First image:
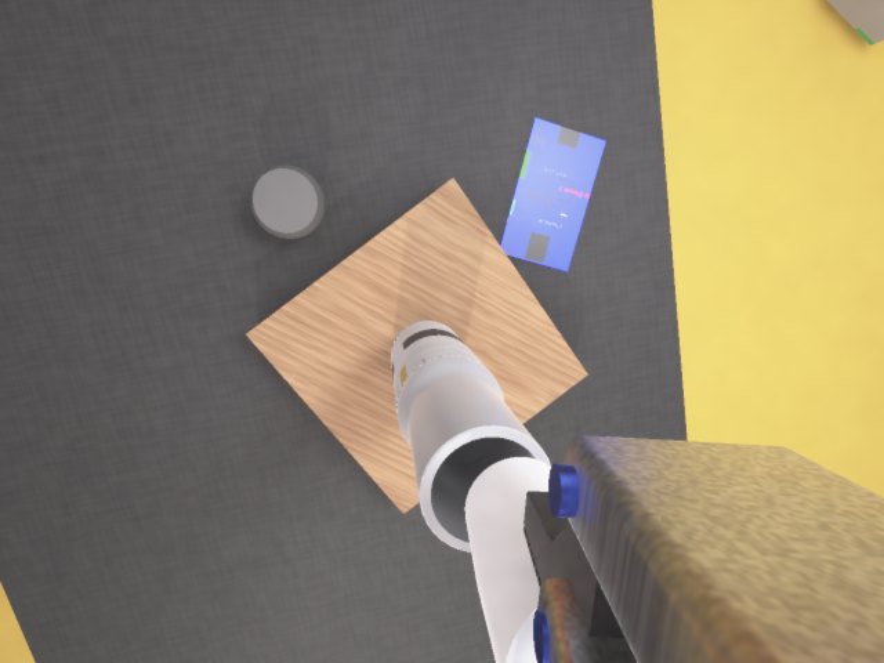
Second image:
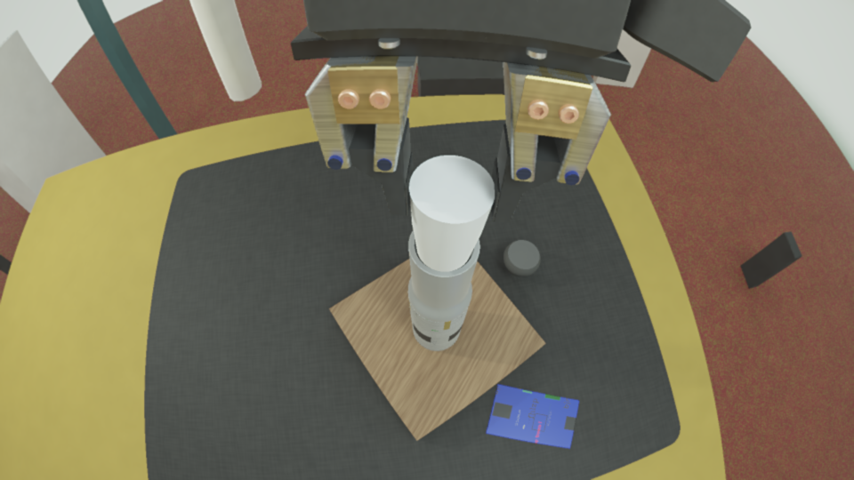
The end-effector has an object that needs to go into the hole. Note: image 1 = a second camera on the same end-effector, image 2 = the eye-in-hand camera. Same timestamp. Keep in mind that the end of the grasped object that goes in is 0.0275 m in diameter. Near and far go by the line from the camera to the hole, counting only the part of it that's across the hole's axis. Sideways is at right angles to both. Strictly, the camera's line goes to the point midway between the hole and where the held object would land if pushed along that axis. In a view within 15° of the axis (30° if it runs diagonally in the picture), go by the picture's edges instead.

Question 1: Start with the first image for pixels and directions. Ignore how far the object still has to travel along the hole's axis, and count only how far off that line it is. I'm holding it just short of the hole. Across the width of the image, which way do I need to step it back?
To the left.

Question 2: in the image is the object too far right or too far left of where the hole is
too far right

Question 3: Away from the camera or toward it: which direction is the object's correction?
Toward the camera.

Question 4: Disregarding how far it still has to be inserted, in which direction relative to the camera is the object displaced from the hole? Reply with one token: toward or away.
away
